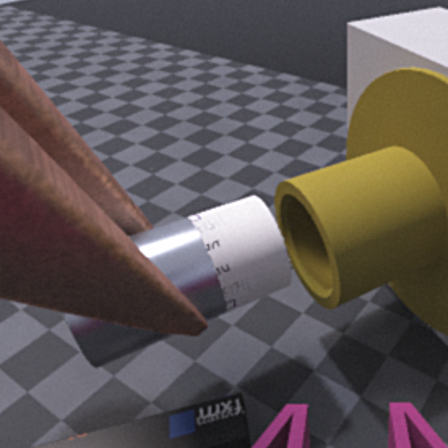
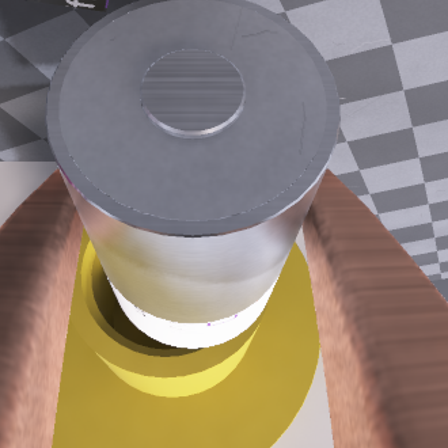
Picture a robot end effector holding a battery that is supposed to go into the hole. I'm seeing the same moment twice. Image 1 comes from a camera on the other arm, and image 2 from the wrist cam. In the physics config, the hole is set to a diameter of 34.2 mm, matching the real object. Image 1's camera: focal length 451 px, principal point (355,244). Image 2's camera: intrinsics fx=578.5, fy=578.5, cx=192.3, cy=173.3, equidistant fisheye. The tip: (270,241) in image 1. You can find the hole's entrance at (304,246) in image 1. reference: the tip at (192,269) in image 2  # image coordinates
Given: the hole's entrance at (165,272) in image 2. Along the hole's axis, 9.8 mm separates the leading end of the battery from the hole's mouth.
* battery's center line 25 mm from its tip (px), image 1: (198,268)
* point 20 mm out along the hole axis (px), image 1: (250,268)
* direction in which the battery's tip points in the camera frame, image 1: [0.84, -0.35, 0.42]
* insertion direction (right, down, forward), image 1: [0.84, -0.35, 0.42]
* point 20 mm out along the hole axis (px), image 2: (161,240)
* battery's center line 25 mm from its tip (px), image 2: (192,222)
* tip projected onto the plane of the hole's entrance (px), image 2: (192,282)
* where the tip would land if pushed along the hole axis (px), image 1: (296,232)
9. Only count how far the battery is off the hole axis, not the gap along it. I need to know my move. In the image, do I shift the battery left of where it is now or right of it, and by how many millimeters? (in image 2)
Left of it, 5.8 mm
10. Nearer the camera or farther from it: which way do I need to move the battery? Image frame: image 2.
Farther from it.
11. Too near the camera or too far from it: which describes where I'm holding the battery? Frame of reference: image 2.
Too near the camera.
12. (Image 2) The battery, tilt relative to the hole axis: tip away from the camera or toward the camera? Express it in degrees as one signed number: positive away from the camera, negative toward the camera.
0
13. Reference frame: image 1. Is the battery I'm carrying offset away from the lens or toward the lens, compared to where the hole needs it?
It's offset away from the lens.
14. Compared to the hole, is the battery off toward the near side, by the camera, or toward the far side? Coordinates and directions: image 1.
Toward the far side, 2.8 mm.
